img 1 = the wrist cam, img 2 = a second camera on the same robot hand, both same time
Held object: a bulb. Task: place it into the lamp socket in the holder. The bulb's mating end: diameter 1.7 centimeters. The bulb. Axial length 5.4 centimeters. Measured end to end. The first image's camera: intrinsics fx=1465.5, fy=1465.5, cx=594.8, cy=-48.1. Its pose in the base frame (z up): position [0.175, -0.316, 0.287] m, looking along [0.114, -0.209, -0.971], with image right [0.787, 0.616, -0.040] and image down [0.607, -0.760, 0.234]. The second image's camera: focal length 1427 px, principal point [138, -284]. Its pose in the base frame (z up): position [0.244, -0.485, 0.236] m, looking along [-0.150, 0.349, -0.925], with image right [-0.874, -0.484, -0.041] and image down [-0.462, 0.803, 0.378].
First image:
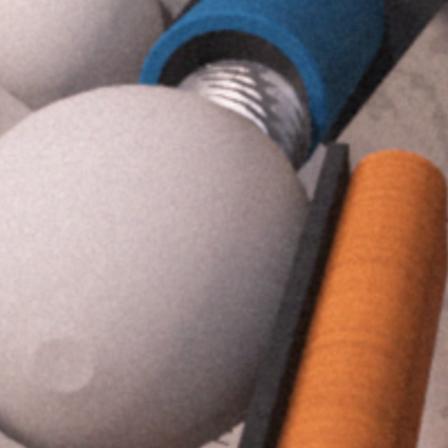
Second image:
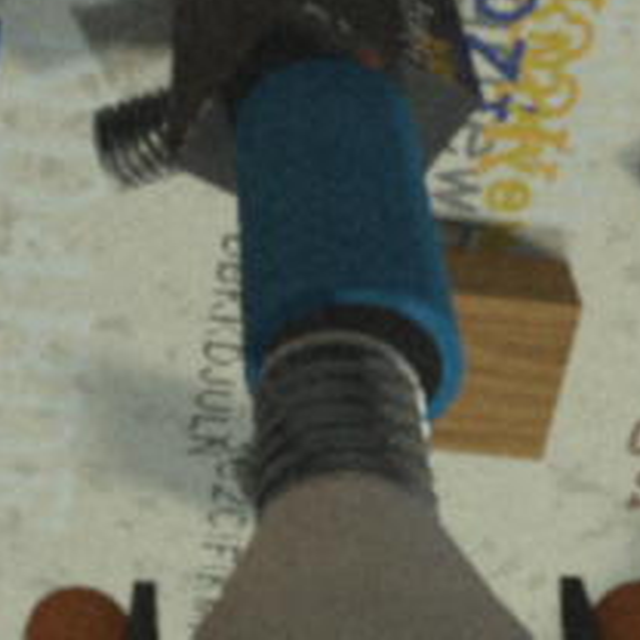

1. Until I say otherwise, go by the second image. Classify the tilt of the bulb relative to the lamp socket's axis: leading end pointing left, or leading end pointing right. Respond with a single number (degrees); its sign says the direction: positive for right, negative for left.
+1
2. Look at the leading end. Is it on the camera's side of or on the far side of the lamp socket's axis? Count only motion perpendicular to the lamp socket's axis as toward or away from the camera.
Camera's side
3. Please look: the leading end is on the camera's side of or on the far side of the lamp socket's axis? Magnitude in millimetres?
Camera's side, 1 mm
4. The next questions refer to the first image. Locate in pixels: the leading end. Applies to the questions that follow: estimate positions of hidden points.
[240, 126]
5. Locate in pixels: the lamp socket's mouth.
[231, 103]
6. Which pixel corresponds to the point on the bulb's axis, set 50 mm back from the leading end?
[81, 341]
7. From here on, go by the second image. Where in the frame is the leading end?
[335, 391]
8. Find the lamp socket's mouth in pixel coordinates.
[353, 371]
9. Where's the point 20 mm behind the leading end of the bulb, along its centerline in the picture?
[352, 580]
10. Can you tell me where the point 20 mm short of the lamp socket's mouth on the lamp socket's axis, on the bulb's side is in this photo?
[375, 552]
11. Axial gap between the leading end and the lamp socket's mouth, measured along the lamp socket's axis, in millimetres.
4 mm
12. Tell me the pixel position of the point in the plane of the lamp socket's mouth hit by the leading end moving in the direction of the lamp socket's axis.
[332, 362]
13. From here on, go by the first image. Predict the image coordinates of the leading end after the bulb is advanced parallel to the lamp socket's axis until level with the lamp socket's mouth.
[248, 115]
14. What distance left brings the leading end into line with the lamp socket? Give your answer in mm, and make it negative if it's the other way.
+2
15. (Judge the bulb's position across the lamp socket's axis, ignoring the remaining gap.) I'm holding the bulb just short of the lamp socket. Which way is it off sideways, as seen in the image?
Right.
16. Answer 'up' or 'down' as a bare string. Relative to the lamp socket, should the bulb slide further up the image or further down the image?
up
